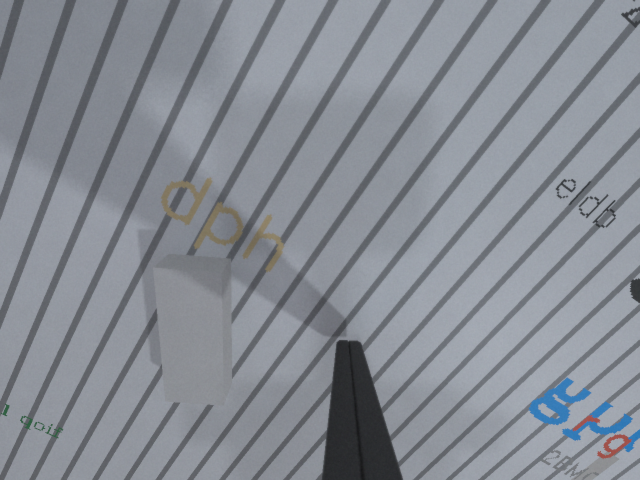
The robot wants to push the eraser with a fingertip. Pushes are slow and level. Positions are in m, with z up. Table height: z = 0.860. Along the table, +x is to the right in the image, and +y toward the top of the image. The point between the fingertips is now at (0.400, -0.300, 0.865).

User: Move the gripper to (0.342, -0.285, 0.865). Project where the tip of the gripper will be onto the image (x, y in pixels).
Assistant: (178, 310)

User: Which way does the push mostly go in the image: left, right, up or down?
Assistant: left

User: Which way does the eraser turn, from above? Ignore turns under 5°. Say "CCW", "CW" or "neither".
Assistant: CCW

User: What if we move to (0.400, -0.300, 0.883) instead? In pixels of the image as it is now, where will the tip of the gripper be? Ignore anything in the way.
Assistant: (351, 384)
